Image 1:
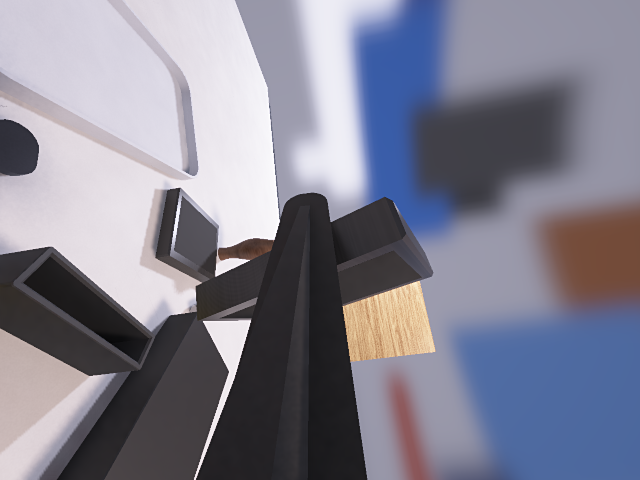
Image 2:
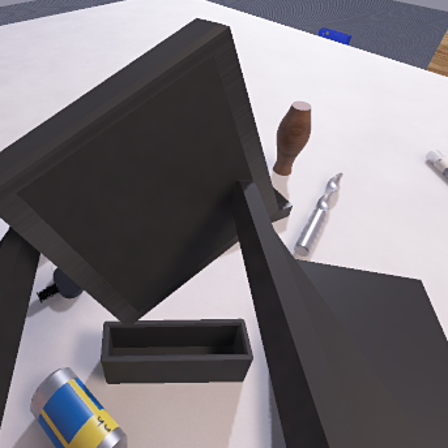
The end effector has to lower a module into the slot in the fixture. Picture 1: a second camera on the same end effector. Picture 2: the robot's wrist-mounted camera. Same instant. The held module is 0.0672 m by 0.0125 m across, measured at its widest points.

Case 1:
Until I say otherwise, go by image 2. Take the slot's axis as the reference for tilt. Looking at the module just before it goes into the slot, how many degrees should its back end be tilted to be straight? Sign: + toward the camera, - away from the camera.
-8°
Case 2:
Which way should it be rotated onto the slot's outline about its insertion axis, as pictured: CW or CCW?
CW
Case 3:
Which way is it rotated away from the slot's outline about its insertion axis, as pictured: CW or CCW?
CCW
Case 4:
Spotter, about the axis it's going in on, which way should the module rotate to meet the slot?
Clockwise
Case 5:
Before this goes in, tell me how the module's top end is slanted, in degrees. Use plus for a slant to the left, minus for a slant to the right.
+21°
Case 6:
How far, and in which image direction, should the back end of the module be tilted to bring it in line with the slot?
21° to the right
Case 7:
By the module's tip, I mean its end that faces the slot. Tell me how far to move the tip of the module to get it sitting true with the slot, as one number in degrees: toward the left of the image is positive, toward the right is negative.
21°
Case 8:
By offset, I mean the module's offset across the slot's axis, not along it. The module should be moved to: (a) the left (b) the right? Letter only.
a
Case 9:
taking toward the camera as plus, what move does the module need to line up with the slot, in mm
-2 mm
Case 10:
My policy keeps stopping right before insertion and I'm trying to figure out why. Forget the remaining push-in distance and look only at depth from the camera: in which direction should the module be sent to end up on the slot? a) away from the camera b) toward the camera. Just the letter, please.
a
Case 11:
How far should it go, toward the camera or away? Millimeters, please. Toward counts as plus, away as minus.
-2 mm
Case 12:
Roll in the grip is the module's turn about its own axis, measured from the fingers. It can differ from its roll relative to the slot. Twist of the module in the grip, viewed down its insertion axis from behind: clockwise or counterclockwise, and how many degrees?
Counterclockwise 28°
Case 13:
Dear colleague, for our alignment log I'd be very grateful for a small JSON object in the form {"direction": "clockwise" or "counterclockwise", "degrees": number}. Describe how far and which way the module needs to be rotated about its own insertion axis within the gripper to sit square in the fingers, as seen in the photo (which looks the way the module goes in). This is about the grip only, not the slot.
{"direction": "clockwise", "degrees": 28}
